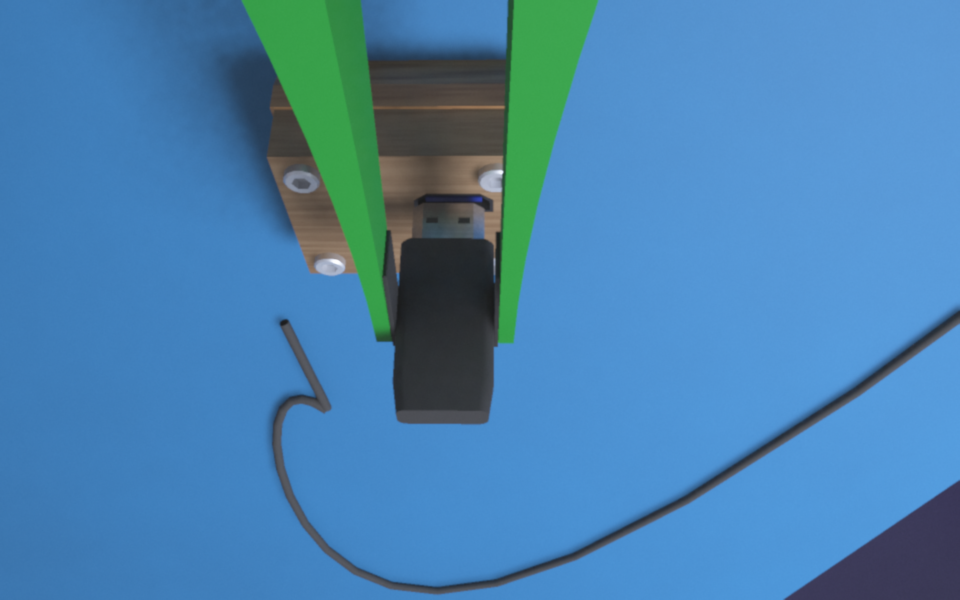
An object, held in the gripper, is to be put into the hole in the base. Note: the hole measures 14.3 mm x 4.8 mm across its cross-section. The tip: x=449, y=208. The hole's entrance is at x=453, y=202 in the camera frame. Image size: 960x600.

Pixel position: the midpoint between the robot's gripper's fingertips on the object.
x=446, y=324
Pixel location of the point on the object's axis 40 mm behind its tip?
x=443, y=397
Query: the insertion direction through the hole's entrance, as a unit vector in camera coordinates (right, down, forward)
[0.01, -0.88, 0.48]
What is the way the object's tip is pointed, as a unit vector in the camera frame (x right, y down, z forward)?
[0.01, -0.88, 0.48]
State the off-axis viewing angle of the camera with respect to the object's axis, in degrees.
55°
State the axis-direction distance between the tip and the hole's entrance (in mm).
1.5 mm
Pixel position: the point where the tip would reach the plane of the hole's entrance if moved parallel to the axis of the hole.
x=449, y=202
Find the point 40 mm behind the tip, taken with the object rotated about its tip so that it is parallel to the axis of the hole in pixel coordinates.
x=443, y=397
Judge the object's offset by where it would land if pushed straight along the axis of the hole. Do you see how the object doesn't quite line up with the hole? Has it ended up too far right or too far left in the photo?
It's ended up too far left.
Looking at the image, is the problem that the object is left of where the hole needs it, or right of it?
It's left of it.
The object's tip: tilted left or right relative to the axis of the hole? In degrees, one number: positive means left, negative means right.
0
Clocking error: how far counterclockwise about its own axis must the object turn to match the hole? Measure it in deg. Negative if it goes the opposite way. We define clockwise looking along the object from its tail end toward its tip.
+1
